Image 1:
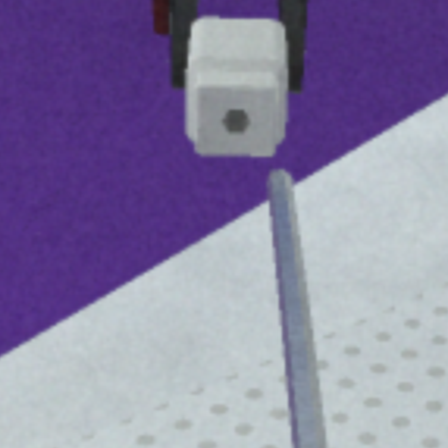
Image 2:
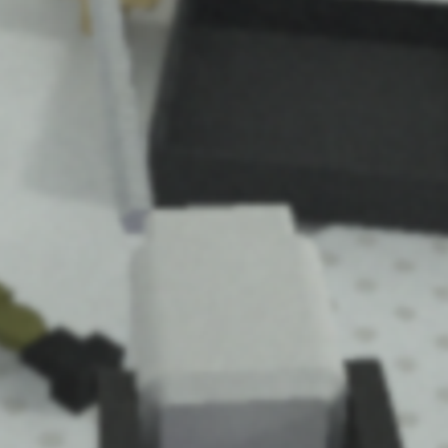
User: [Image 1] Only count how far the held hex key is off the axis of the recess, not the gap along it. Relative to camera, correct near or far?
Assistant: Near
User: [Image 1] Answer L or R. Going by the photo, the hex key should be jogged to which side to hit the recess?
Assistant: L
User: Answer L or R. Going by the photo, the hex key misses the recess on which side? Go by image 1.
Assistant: R
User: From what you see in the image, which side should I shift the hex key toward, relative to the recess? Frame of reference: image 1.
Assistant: The left
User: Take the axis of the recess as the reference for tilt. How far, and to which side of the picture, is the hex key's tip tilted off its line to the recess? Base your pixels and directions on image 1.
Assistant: 2° to the left
